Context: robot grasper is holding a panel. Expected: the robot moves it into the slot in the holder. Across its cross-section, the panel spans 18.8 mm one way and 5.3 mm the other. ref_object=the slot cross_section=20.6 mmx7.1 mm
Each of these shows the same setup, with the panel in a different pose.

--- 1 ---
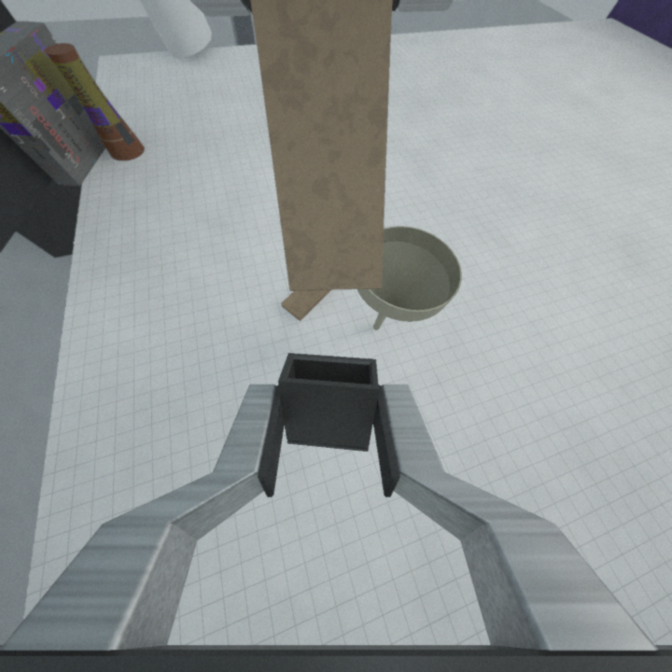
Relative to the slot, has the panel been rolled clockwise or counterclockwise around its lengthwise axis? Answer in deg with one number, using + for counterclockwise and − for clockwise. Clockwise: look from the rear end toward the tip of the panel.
0
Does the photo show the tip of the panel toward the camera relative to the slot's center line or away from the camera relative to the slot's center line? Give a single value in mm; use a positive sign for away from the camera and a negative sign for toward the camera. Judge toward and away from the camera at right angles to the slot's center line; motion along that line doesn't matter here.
2
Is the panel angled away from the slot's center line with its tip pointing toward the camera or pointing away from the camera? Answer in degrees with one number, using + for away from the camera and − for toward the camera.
-7
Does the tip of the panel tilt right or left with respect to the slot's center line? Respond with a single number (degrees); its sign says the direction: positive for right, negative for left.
4
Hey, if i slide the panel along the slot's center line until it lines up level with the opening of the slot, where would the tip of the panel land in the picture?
[333, 364]
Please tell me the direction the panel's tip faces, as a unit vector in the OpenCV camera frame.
[0.06, 0.90, 0.43]

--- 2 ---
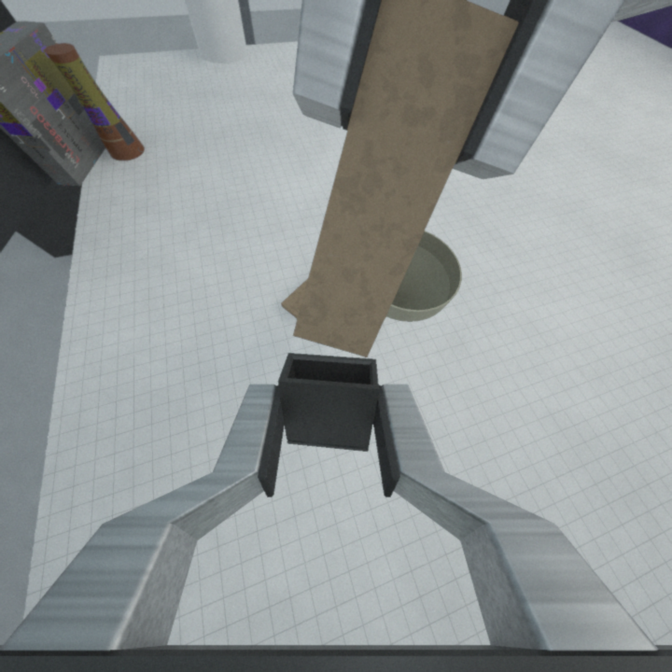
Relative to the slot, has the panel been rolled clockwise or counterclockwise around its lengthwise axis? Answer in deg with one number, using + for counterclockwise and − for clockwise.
1
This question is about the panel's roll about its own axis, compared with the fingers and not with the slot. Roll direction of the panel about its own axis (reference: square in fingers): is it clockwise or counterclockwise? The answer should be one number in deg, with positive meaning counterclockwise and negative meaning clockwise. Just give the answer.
0
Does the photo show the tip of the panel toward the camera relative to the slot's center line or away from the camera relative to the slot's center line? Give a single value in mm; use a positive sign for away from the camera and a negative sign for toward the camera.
3
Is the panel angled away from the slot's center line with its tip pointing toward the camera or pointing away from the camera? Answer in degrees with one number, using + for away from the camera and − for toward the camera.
-6
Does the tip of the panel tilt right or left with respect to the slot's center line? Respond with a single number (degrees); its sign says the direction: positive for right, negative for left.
-16
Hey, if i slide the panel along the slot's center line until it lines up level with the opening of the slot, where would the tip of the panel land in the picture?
[330, 362]
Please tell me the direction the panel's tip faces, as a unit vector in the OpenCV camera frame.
[-0.29, 0.85, 0.44]

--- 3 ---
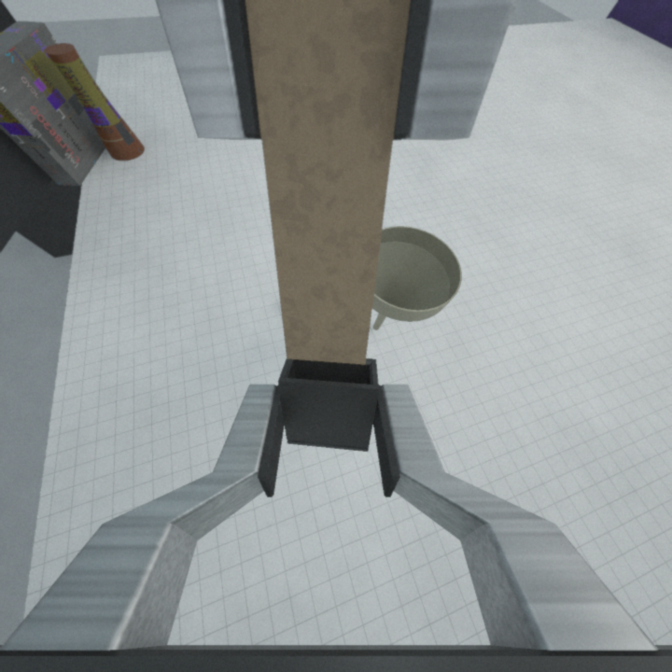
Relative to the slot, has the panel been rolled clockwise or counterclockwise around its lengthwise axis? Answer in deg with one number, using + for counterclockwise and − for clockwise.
0
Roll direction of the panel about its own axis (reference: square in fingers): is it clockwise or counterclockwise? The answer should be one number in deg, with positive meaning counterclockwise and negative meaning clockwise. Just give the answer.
5
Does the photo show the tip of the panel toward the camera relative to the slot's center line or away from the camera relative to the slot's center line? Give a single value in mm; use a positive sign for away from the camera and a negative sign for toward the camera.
0
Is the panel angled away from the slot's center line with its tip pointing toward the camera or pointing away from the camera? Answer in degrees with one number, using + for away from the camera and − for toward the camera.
0
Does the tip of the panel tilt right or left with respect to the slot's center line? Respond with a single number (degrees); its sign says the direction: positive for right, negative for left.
0
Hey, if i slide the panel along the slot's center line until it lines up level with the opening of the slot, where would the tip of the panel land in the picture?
[326, 369]
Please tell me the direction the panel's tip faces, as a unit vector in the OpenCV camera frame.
[-0.01, 0.83, 0.55]

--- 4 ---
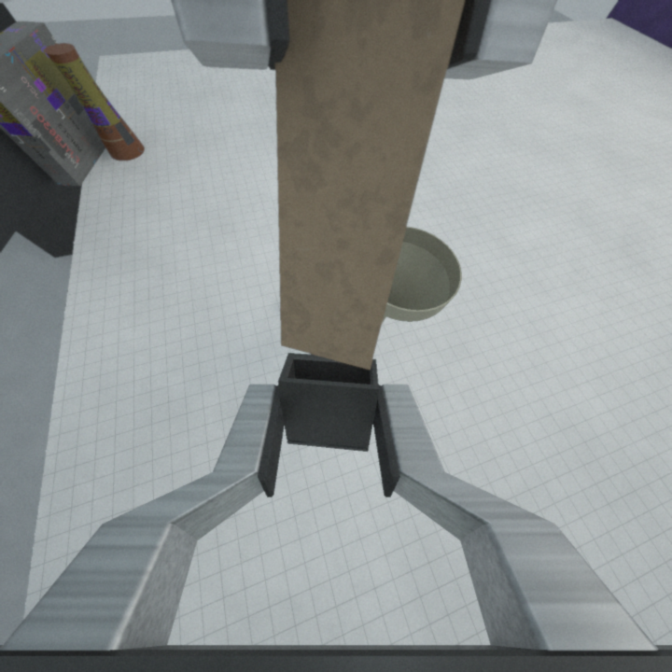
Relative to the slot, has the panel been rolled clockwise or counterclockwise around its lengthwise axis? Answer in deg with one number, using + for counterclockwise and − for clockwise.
-11
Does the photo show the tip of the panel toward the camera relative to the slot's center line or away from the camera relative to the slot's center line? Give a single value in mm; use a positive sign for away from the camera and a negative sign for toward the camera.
-6
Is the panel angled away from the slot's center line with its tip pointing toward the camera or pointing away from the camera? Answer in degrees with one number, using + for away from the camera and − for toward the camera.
0
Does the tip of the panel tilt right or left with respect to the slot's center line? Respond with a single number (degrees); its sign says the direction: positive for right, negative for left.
-5
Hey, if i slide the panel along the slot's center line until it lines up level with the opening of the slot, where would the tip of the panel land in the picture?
[327, 388]
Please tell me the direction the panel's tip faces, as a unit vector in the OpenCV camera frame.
[-0.09, 0.83, 0.55]
